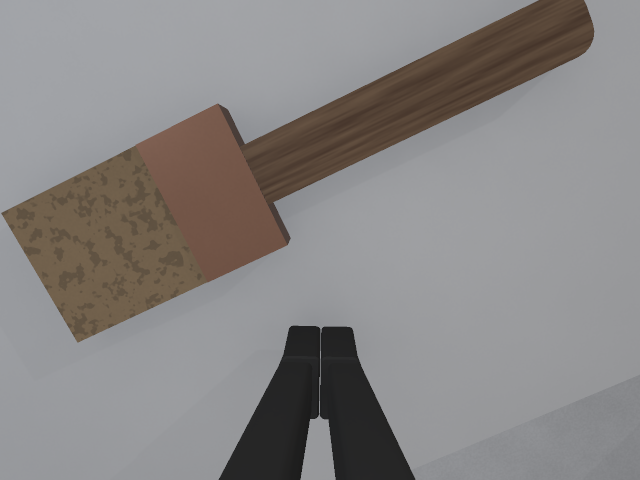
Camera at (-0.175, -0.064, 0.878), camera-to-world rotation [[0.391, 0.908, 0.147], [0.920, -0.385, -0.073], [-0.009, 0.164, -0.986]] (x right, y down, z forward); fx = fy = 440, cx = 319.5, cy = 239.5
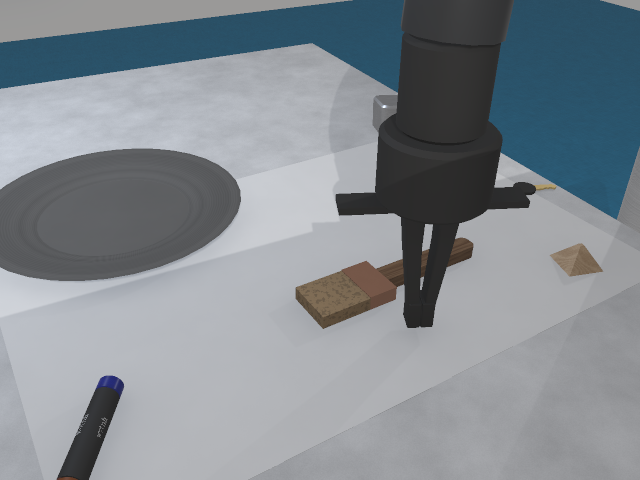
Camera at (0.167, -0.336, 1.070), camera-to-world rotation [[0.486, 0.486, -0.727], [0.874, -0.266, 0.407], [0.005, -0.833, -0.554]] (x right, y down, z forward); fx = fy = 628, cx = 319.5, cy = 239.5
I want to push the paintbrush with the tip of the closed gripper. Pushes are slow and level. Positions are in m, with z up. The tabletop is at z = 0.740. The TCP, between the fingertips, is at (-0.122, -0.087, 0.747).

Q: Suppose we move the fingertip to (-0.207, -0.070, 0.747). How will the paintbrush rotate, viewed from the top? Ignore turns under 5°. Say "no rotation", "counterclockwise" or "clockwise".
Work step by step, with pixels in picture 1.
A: The push goes from (320, 352) to (259, 70).
In picture 1, it goes mostly up.
The center of mass is at (253, 177).
The push's line passes right of the center of mass.
Pushing up, right of the center of mass, turns it counterclockwise.
Answer: counterclockwise
